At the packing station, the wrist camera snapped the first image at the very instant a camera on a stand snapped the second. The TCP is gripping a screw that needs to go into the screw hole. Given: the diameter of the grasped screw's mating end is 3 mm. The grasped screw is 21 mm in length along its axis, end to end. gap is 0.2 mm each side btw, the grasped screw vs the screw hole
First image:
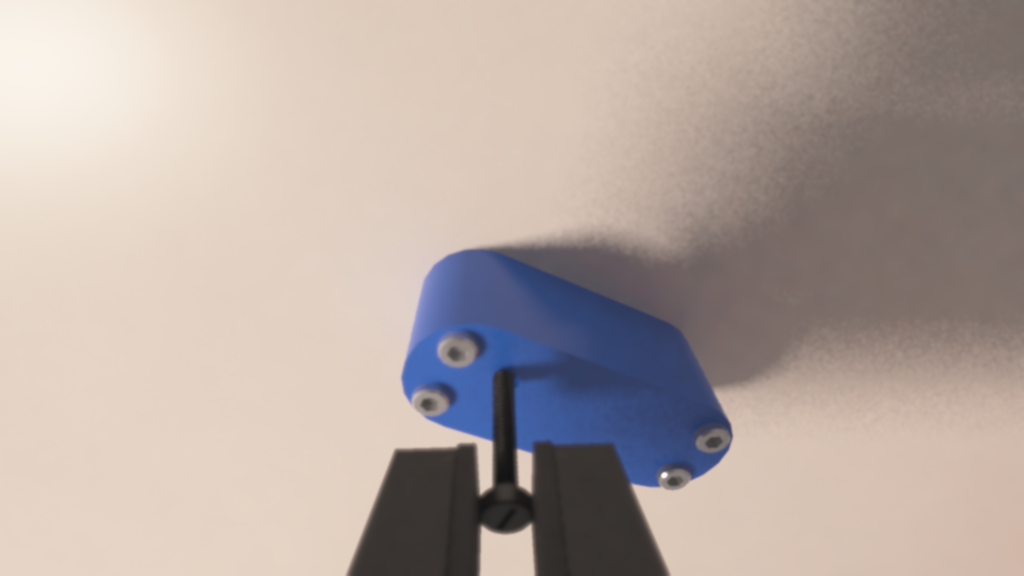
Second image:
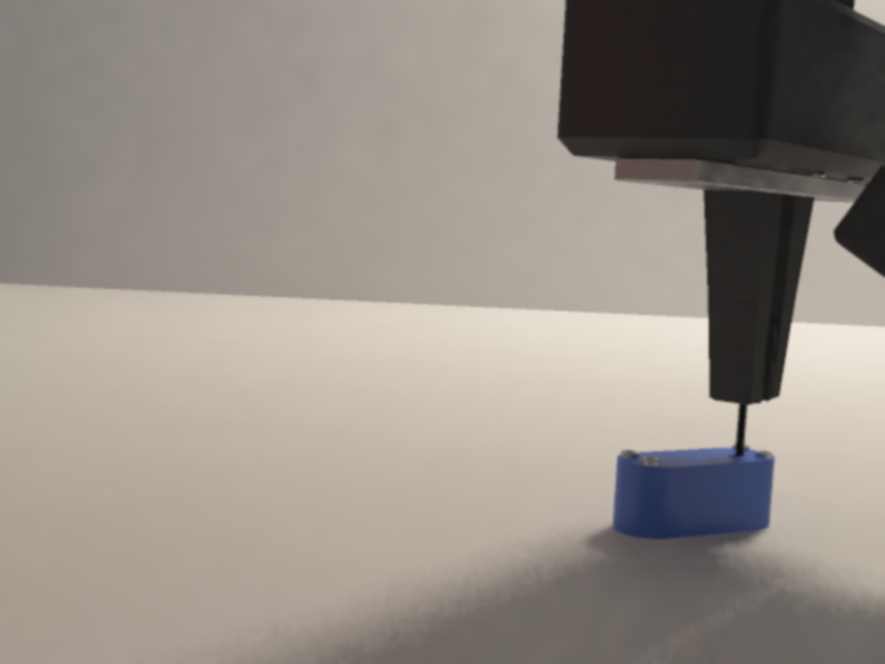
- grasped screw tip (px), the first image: (503,376)
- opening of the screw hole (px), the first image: (507,381)
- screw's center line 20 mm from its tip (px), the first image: (506,509)
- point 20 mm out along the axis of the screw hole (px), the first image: (511,513)
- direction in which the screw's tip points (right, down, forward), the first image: [-0.04, -0.53, 0.85]
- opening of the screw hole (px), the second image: (734,456)
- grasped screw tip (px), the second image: (739,455)
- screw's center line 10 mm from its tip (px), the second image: (741,422)
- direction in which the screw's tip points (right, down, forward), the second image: [-0.05, 0.99, 0.10]
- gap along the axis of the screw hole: 0.3 mm
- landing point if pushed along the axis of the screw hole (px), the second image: (739,456)
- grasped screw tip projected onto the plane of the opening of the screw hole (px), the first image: (503,375)

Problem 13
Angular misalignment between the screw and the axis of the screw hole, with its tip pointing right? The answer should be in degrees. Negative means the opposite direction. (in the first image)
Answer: 0

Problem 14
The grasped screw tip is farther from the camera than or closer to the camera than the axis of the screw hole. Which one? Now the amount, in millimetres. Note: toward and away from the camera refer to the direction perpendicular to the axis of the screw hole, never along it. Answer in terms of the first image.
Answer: closer, 1.3 mm
